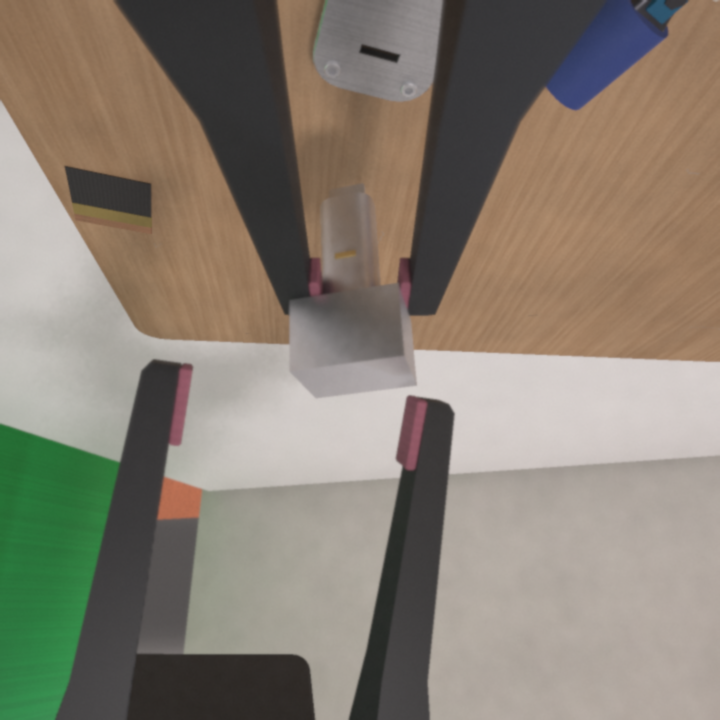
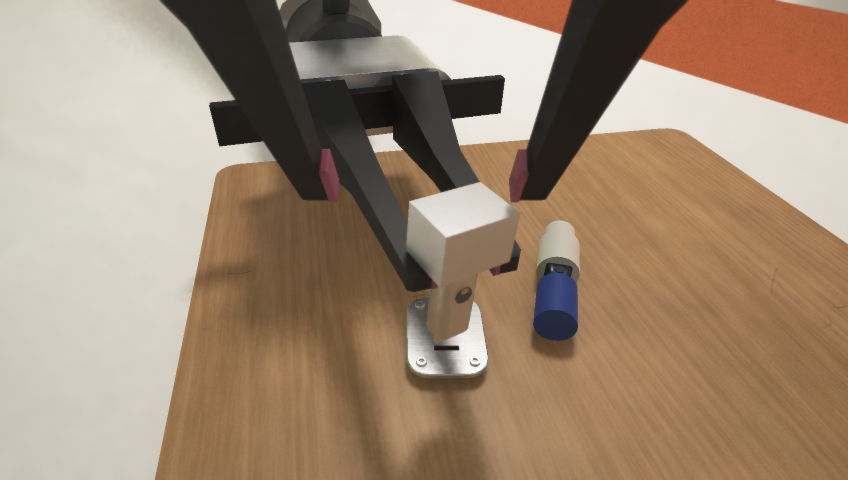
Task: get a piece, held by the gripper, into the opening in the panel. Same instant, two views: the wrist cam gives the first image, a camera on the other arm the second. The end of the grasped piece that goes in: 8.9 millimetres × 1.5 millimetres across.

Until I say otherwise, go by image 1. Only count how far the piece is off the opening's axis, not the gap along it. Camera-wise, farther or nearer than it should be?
Farther
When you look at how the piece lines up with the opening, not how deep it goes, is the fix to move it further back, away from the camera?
No
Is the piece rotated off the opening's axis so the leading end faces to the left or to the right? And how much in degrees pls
3° left
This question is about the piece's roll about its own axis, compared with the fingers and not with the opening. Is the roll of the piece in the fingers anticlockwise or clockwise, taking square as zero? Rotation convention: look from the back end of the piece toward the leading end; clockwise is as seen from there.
anticlockwise
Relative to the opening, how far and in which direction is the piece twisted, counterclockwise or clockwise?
It's twisted 30° counterclockwise.
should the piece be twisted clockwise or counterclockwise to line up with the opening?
clockwise
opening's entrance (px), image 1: (379, 53)
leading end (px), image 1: (347, 188)
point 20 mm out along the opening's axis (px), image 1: (381, 115)
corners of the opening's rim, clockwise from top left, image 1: (362, 44), (399, 55), (396, 62), (359, 52)
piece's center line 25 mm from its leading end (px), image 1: (351, 275)
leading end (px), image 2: (445, 337)
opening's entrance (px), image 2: (446, 348)
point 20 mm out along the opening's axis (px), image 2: (449, 311)
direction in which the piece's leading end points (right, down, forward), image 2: [-0.07, 0.79, 0.60]
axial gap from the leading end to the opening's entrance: 26 mm
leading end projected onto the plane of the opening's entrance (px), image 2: (442, 387)
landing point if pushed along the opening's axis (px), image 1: (348, 109)
